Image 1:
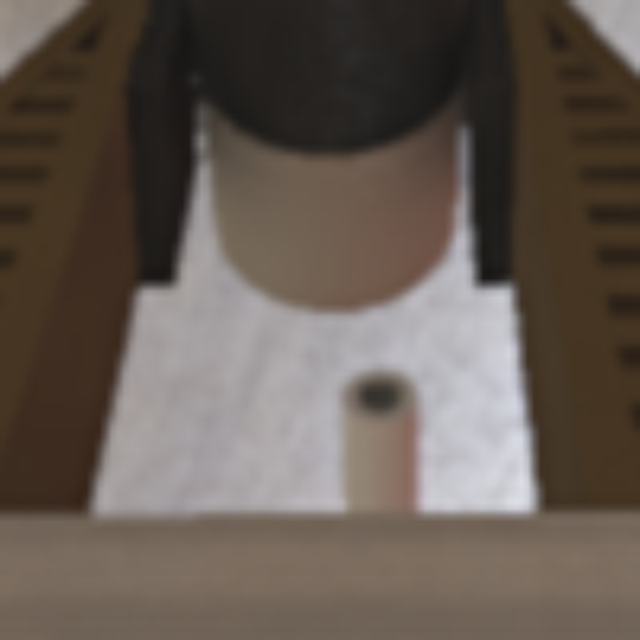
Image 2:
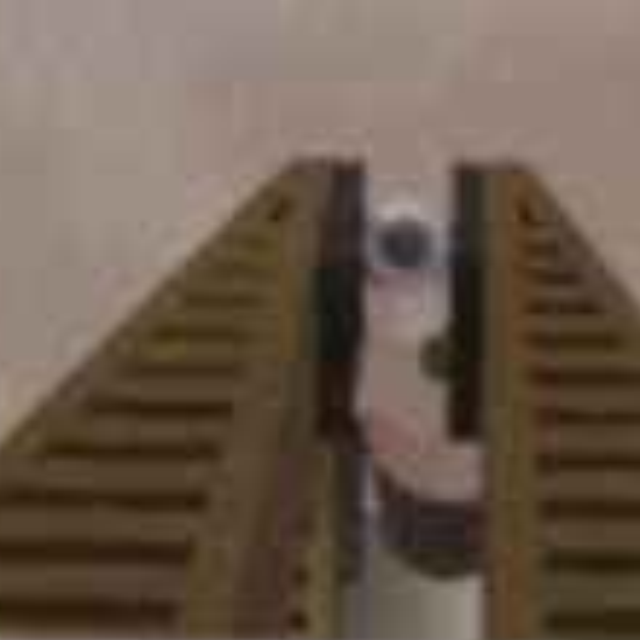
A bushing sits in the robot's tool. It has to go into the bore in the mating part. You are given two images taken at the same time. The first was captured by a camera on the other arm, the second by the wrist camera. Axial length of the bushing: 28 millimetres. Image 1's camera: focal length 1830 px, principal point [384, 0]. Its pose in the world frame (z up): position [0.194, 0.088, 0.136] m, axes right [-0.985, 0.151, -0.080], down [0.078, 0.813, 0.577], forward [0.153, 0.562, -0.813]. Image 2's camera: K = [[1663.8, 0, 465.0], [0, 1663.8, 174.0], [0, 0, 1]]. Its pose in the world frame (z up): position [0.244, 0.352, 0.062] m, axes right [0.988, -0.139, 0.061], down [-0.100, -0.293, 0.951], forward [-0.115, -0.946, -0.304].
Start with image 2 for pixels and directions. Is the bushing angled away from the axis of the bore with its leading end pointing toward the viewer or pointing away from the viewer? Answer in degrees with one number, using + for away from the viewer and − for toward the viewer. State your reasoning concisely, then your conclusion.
Leading end at [414, 303]
20 mm back along its center line: [408, 262]
If it were straight, that would be at [410, 201]
The difference has a component of 57.4 px toward the viewer
At about 11.08 px/mm, that's 57.4 / 11.08 = 5.2 mm
Its rear end leans asin(5.2 / 20) = 15° that way, so its leading end points away from the viewer
Answer: 15
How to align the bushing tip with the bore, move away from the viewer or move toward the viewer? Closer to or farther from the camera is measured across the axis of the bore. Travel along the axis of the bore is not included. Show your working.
Image 2: leading end at [414, 303], bore at [451, 352]
Image 1: leading end at [380, 395], bore at [336, 210]
Let g be the gap along the axis, d the offset away from image 2's camera, and s the offset to the right in image 2
s ≈ -3.5 mm
In image 2 it looks 4.4 mm out along the axis: 0.38 g + 0.92 d + 0.02 s = 4.4
In image 1 it looks 16.2 mm out along the axis: 0.6 g - 0.79 d - 0.07 s = 16.2
Solving: g = 21.4 mm, d = -4.0 mm
Answer: away
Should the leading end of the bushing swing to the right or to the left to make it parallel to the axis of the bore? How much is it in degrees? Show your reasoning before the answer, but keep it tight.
Leading end at [414, 303]
20 mm back along its center line: [408, 262]
If it were straight, that would be at [410, 201]
The difference has a component of 2.7 px to the left
At about 12.41 px/mm, that's 2.7 / 12.41 = 0.2 mm
Its rear end leans asin(0.2 / 20) = 1° that way, so its leading end points to the right
Answer: left, 1 degree
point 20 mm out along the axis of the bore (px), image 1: [341, 348]
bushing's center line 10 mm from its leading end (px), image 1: [380, 478]
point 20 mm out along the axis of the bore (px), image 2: [452, 269]
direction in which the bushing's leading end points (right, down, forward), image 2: [-0.01, 0.24, 0.97]
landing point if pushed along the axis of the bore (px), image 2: [417, 388]
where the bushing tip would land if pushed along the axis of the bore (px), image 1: [378, 252]
